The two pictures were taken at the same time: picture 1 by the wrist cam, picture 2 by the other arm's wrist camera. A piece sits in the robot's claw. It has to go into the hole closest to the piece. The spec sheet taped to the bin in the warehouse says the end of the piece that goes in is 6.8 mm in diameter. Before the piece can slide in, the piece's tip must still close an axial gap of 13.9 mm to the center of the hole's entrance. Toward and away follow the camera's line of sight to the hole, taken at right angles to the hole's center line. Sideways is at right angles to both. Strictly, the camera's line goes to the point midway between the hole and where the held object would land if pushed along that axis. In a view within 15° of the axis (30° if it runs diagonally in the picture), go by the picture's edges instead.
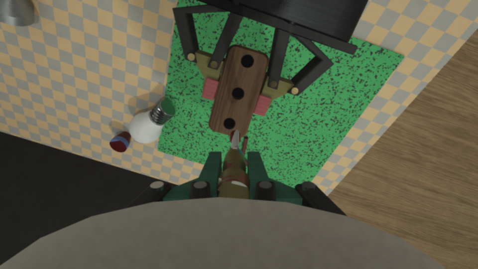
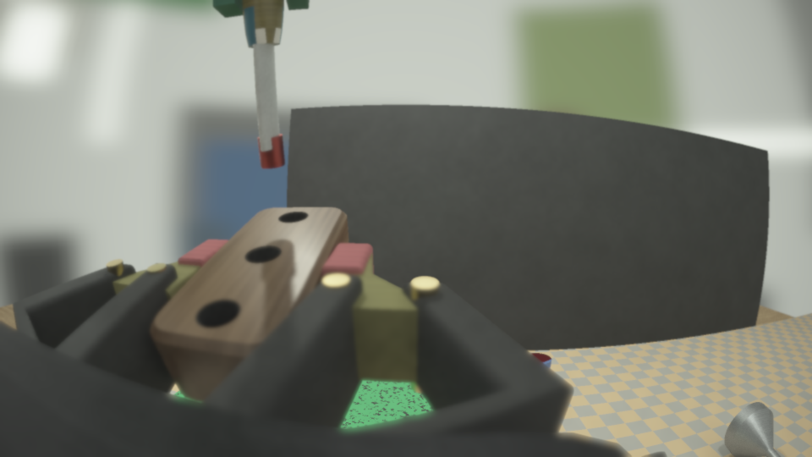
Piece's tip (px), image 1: [235, 135]
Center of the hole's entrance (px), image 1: [229, 123]
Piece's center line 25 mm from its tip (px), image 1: [234, 149]
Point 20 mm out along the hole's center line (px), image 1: [228, 132]
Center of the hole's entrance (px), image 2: [293, 216]
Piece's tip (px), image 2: [273, 165]
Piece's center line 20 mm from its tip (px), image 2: [266, 92]
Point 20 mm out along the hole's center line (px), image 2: [285, 144]
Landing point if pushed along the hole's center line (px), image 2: [279, 213]
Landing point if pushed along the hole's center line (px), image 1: [235, 128]

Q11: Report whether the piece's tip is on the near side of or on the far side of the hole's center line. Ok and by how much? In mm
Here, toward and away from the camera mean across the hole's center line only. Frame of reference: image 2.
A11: 4 mm to the far side

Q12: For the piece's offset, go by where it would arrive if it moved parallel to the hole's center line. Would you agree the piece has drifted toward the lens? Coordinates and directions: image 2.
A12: No

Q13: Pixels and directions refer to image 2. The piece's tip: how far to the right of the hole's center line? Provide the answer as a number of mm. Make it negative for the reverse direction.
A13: -4

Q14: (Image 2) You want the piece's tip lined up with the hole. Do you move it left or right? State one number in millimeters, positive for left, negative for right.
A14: -4
